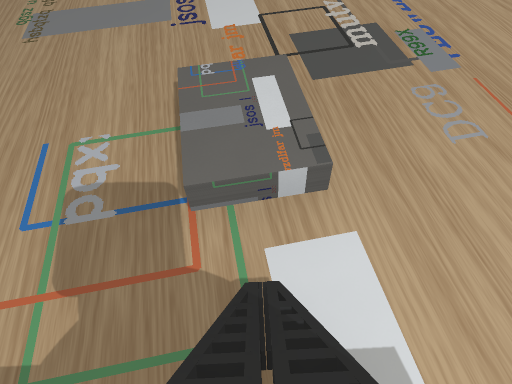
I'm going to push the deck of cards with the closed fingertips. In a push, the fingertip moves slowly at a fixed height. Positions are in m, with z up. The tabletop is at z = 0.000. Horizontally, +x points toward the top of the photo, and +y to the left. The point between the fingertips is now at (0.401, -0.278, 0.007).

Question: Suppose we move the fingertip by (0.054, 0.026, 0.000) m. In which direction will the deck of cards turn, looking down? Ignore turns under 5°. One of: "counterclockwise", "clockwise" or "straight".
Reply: clockwise

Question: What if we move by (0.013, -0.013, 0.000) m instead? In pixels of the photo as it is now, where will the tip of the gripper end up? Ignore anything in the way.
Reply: (297, 256)

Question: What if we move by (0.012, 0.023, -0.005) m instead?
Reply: (203, 265)

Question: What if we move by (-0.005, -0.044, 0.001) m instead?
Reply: (393, 300)
